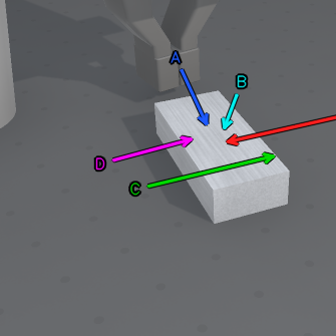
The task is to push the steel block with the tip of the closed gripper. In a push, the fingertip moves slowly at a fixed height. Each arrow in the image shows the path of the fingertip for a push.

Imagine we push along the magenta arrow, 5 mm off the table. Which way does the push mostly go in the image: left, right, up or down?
right

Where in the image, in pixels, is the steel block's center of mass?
[216, 150]

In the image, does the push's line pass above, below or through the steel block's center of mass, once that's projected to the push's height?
Above it

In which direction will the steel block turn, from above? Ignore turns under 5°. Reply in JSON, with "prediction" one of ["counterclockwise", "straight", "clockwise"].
{"prediction": "clockwise"}
